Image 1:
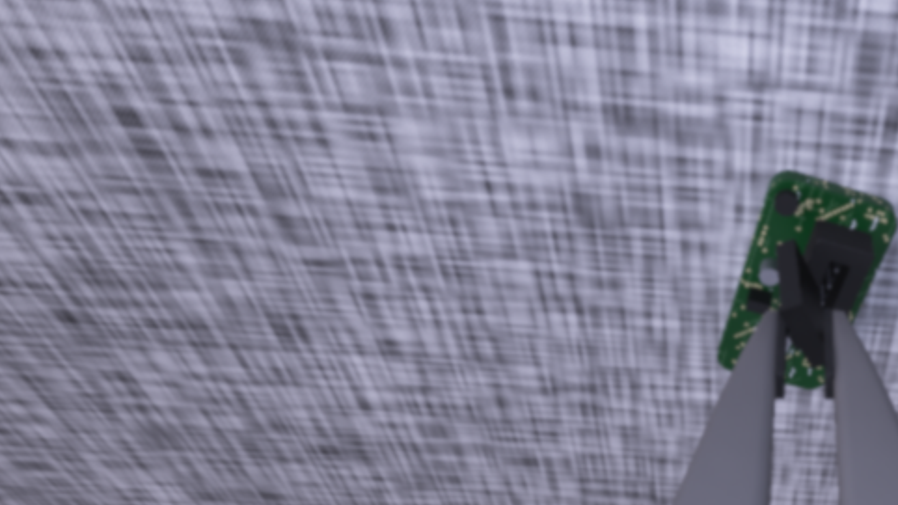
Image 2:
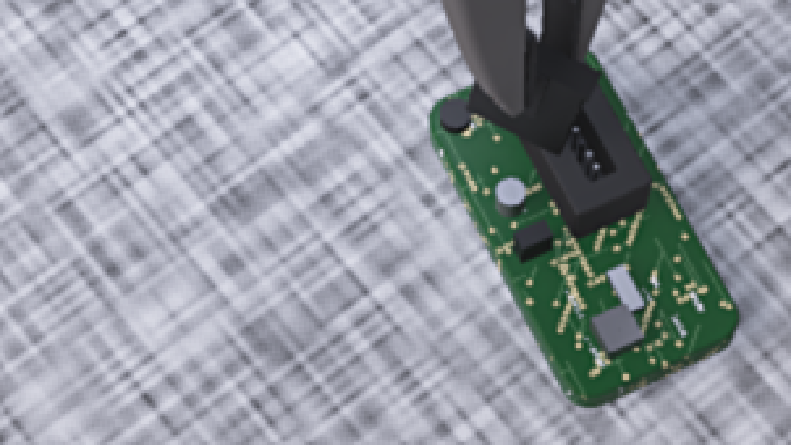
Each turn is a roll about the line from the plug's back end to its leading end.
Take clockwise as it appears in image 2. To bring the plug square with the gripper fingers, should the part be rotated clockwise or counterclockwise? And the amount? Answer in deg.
Clockwise, 21°
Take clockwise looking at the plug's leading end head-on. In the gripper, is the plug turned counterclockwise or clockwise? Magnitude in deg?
Clockwise, 21°
